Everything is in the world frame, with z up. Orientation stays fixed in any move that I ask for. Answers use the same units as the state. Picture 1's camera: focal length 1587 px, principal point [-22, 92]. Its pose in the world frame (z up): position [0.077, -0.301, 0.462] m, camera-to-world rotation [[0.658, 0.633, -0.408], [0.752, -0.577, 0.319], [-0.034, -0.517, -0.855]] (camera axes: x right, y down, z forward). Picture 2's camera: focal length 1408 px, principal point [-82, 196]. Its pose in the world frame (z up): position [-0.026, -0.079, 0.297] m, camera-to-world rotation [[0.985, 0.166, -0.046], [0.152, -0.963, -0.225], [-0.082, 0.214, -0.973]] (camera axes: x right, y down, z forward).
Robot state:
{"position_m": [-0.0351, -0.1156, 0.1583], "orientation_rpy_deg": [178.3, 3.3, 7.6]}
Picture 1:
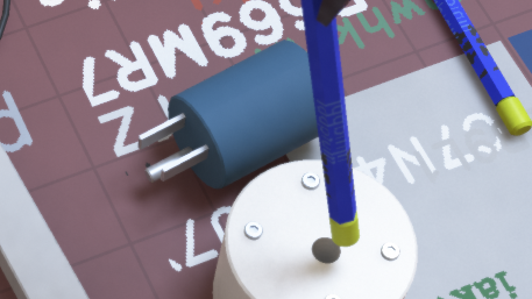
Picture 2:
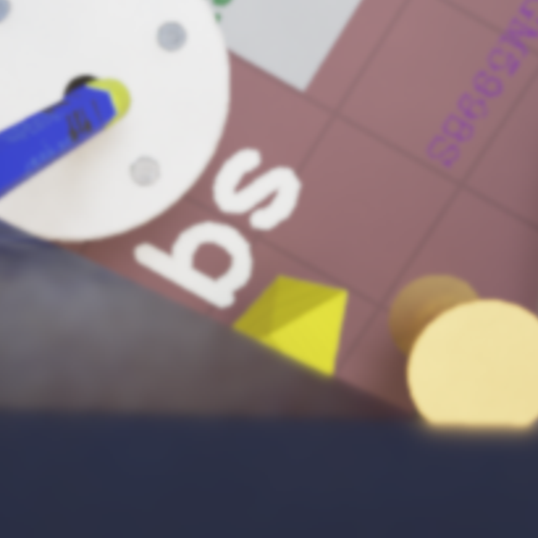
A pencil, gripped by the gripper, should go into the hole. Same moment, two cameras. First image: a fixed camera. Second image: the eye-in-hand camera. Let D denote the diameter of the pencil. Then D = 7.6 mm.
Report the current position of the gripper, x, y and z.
[-0.0351, -0.1156, 0.1583]
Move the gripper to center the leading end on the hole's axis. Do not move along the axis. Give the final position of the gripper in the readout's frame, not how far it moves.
[-0.0385, -0.1173, 0.1583]
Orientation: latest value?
[178.3, 3.3, 7.6]
